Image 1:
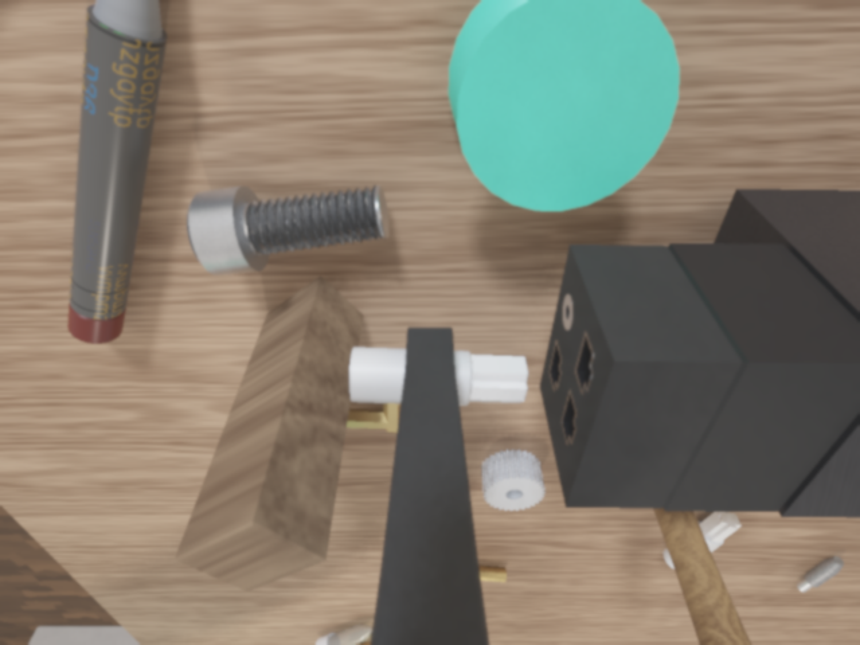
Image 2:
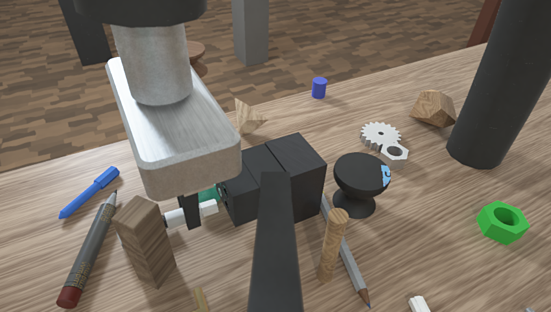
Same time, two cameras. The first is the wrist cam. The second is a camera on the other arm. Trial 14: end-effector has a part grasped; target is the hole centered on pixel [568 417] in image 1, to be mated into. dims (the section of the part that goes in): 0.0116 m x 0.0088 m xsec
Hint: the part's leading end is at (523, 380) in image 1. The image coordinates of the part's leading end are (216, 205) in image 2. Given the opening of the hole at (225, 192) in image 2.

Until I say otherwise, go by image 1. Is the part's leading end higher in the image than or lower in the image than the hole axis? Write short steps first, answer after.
Tip at (523, 380), hole at (568, 417)
Gap along the axis ≈ 9.9 mm
Pushed straight in, it lands at (559, 380)
Its miss has a component of 37.0 px up in the image
Scale that way ≈ 3.79 px/mm
Offset = 37.0 / 3.79 = 9.8 mm
Answer: Higher
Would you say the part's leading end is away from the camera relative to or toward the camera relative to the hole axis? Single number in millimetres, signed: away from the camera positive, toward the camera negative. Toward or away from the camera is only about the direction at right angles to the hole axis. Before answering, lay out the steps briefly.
Image 1: tip at (523, 380), hole at (568, 417)
Image 2: tip at (216, 205), hole at (225, 192)
Let g be the gap along the axis, d the offset away from image 1's camera, and s the offset downward in image 1
s ≈ -9.8 mm
In image 1 it looks 11.7 mm out along the axis: 0.97 g + 0.26 d + 0.01 s = 11.7
In image 2 it looks 8.6 mm across the axis (down is positive): 1.0 d = 8.6
Solving: g = 9.9 mm, d = 8.6 mm
Answer: 8.6
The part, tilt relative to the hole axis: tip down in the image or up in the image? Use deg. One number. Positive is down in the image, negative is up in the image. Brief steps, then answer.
Tip at (523, 380)
30 mm back along its center line: (414, 376)
If it were straight, that would be at (414, 379)
The difference has a component of 2.6 px up in the image
At about 3.65 px/mm, that's 2.6 / 3.65 = 0.7 mm
Its back end leans asin(0.7 / 30) = 1° that way, so its tip points down in the image
Answer: 1
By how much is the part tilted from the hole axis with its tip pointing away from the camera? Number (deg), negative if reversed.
1
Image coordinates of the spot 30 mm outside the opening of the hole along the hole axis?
(452, 416)
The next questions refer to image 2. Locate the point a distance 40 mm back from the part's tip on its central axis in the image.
(174, 218)
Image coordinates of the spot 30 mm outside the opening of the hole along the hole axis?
(194, 203)
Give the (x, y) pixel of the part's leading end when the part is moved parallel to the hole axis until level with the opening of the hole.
(226, 201)
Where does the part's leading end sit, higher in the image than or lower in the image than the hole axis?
Lower
